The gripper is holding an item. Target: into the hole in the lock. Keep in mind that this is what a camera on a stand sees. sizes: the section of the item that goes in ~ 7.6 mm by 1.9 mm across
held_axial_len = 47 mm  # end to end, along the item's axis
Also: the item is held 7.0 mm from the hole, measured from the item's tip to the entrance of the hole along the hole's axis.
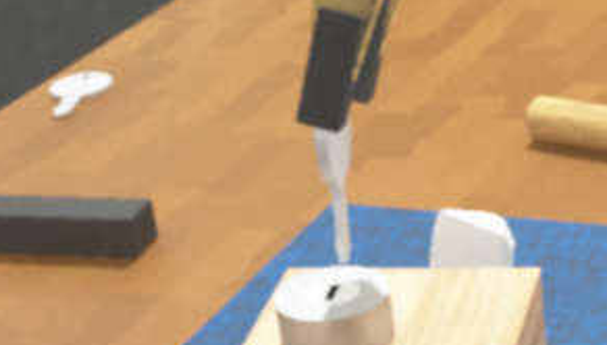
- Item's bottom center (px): (344, 262)
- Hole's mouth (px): (332, 292)
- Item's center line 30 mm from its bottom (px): (333, 141)
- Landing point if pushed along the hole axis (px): (347, 287)
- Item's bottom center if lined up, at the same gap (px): (328, 267)
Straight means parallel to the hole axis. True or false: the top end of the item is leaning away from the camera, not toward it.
True
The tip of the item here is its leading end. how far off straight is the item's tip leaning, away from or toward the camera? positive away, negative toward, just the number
-10.5°
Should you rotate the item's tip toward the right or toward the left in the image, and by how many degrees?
Toward the right, 2.8°
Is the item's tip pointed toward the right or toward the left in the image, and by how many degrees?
Toward the left, 2.8°
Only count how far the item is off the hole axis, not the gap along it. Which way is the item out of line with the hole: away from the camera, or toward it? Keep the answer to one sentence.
It is out of line away from the camera.
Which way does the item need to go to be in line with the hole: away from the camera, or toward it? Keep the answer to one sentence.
It needs to go toward the camera.
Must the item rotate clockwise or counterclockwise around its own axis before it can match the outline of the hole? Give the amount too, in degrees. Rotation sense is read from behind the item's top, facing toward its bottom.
Unclear from this view: probably between 30.0° clockwise and 2.0° counterclockwise. I'd look again from closer, or from another side.
